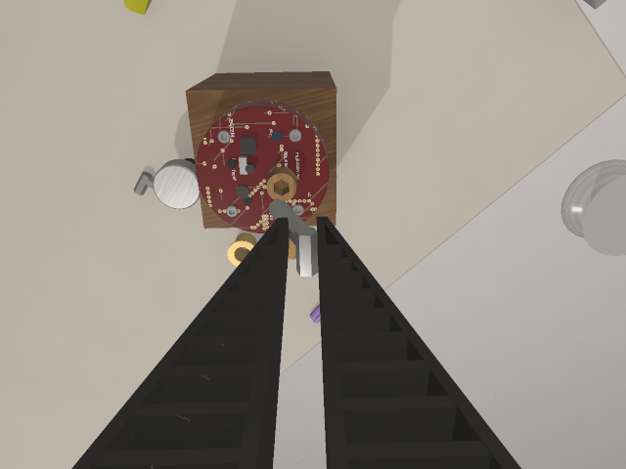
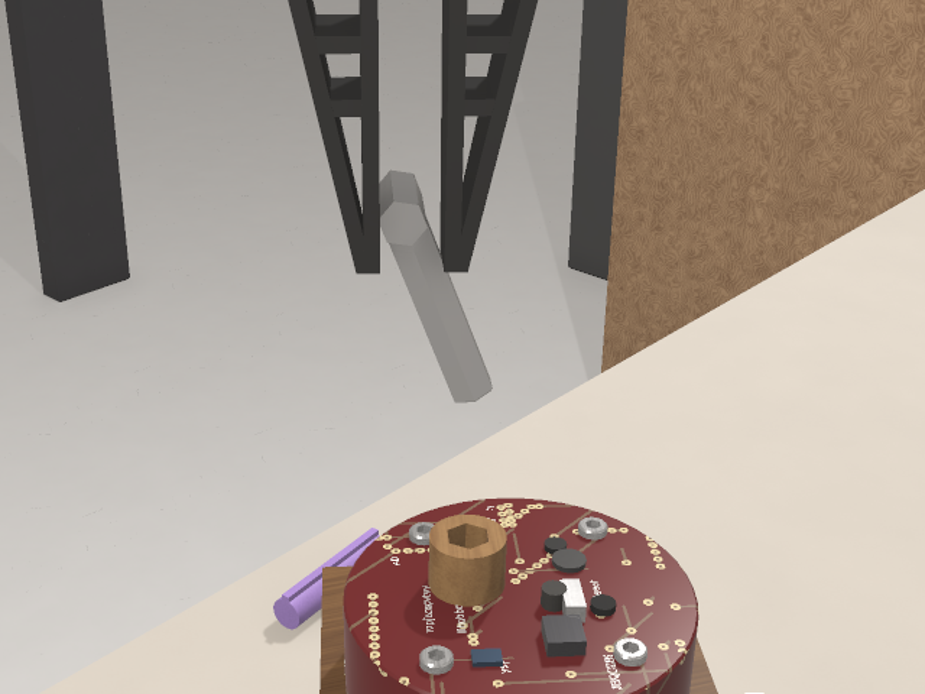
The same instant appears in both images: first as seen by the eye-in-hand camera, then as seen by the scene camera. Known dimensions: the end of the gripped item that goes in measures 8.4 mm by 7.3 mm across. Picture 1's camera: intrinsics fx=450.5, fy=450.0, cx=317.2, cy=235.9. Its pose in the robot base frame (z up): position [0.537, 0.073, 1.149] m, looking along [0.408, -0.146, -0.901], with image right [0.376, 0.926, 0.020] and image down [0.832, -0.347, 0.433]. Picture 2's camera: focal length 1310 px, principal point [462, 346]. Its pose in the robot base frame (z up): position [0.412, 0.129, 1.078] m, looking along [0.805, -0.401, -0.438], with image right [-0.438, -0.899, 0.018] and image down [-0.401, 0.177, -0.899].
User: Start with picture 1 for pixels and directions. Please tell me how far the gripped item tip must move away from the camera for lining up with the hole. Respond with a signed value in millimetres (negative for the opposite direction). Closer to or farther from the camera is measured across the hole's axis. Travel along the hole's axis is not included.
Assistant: 2.9
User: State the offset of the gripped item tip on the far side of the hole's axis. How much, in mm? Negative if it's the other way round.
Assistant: -2.9
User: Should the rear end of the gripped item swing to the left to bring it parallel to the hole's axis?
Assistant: Yes
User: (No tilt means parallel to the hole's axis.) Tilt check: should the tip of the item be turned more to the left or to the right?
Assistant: right
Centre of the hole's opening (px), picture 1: [281, 187]
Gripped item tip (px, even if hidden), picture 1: [277, 206]
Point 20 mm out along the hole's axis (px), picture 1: [279, 202]
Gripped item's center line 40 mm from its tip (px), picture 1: [310, 245]
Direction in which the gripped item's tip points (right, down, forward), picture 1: [-0.37, -0.41, 0.83]
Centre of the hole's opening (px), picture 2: [467, 535]
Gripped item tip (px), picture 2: [473, 392]
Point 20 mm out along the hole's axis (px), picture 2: [470, 446]
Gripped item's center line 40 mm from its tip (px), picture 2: [394, 196]
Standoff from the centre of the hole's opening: 33.1 mm
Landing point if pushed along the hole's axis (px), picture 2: [469, 544]
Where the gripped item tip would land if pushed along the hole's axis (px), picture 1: [281, 182]
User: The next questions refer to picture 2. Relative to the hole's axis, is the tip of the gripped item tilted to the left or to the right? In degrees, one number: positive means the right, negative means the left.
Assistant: 21
